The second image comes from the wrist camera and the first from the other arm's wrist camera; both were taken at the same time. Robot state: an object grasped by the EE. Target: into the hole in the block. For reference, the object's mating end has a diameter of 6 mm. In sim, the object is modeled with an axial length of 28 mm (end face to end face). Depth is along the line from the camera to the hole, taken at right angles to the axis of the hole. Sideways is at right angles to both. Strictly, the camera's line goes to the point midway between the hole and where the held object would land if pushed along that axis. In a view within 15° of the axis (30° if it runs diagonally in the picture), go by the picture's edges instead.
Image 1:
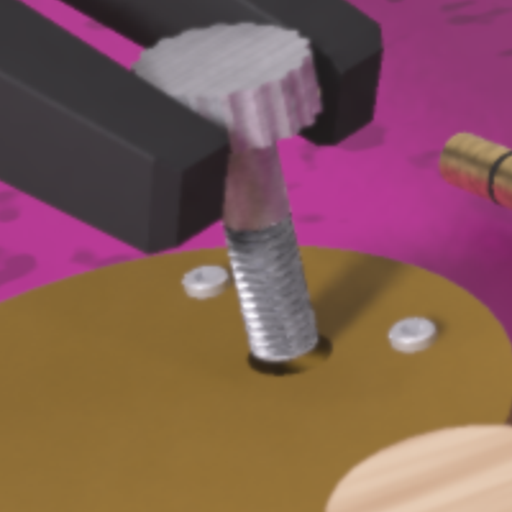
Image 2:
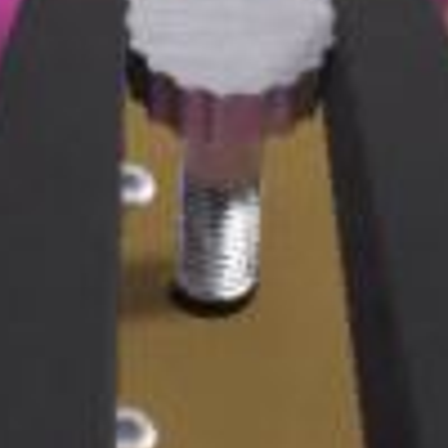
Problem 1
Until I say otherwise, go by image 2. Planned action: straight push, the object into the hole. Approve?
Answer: Yes. It's lined up and straight, so guide it straight in.
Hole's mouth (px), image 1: [290, 353]
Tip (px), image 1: [285, 344]
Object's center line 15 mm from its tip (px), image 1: [251, 195]
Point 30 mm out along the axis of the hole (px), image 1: [220, 42]
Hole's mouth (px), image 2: [209, 280]
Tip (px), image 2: [214, 272]
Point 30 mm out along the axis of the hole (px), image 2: [227, 3]
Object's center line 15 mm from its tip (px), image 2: [223, 141]
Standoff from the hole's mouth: 1 mm
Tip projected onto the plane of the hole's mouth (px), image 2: [214, 281]
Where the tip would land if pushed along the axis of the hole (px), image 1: [287, 355]
